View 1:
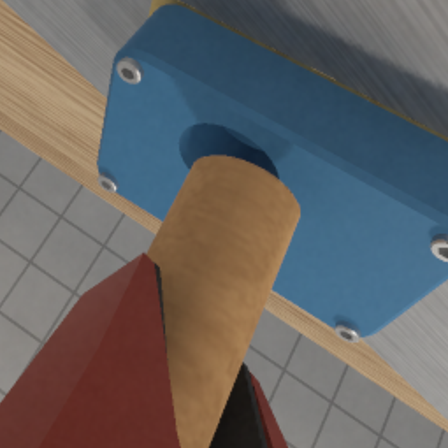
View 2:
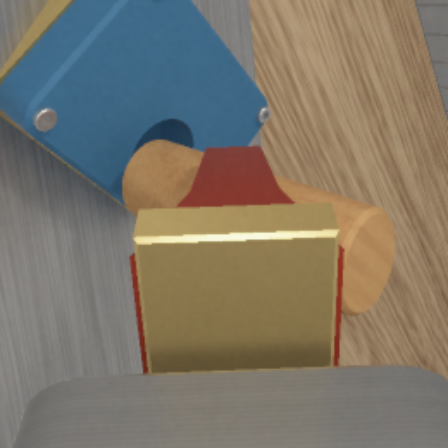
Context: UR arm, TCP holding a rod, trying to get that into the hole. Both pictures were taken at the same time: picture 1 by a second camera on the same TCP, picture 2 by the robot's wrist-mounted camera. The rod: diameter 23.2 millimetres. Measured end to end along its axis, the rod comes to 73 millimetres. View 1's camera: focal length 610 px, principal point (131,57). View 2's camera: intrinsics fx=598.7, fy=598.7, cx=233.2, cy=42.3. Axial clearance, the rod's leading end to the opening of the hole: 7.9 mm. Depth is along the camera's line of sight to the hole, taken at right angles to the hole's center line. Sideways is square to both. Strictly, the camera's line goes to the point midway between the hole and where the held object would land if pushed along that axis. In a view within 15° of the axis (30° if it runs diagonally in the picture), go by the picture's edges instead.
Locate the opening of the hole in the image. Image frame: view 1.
(227,164)
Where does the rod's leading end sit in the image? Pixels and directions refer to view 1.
(246,187)
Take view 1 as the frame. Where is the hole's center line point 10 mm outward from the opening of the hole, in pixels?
(207,197)
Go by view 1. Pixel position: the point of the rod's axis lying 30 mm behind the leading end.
(182,326)
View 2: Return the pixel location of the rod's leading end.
(151,177)
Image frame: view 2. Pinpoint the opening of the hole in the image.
(163,155)
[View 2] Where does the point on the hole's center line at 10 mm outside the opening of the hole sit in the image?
(182,168)
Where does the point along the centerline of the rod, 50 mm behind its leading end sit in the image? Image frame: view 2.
(284,229)
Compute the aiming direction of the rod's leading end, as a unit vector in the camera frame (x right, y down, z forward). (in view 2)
[-0.73, -0.09, 0.68]
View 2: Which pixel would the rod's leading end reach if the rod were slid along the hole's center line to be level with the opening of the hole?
(136,166)
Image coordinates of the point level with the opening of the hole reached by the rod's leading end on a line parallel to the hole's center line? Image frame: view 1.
(261,160)
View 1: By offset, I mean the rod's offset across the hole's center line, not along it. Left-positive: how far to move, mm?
5.8 mm
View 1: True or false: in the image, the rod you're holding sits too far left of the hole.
False
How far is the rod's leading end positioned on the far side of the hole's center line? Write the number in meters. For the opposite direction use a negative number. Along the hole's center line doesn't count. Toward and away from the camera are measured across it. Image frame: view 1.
-0.0081
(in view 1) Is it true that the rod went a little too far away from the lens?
No
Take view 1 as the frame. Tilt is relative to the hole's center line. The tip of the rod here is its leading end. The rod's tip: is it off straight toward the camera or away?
Toward, by 8.9°.
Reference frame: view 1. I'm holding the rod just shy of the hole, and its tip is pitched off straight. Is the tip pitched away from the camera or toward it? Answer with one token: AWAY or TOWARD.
TOWARD
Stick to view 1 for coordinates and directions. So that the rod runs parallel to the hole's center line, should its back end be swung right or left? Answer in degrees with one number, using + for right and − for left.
-4.2
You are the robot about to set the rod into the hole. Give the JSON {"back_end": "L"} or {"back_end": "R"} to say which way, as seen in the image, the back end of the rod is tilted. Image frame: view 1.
{"back_end": "R"}
